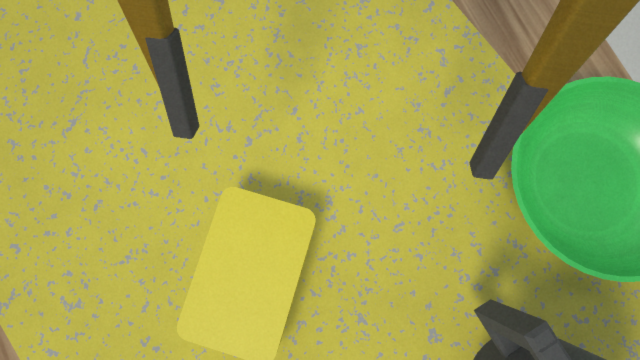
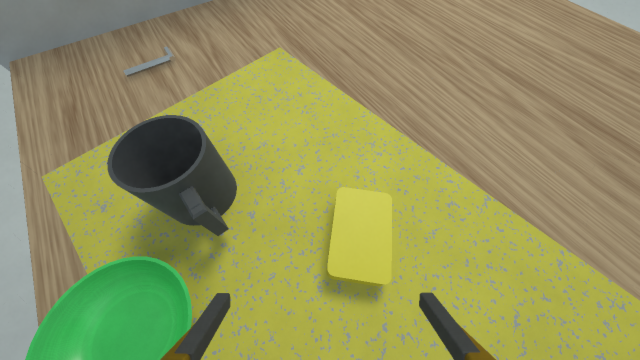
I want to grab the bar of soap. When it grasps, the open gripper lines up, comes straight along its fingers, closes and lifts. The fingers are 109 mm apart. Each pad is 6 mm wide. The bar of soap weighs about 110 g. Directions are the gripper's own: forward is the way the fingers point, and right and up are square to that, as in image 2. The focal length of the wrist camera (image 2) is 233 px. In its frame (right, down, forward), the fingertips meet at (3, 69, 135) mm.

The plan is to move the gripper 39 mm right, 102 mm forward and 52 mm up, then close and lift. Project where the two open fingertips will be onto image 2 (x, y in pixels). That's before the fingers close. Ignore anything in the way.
(306, 185) and (416, 185)

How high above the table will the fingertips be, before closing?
43 mm

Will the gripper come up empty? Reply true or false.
true

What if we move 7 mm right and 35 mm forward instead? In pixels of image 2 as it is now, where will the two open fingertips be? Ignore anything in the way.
(258, 269) and (408, 269)

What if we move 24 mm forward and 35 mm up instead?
(242, 227) and (406, 228)

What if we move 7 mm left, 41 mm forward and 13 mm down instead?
(242, 282) and (386, 282)

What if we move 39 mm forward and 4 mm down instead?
(250, 272) and (396, 272)

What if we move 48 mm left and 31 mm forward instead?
(178, 272) and (332, 272)

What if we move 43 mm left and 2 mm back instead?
(153, 301) and (345, 301)
